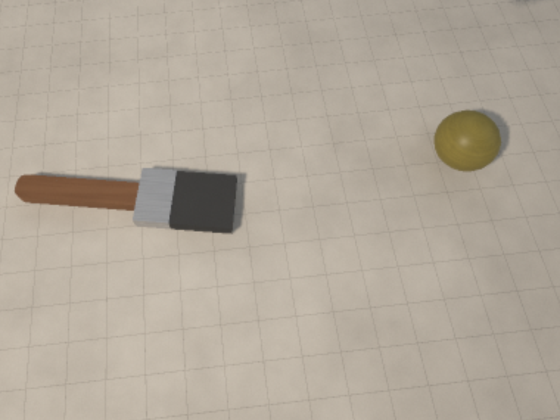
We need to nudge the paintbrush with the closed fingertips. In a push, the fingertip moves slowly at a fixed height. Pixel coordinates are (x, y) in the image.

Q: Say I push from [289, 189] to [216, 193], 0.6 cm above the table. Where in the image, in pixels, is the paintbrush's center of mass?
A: [143, 197]

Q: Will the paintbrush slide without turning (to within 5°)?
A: Yes.
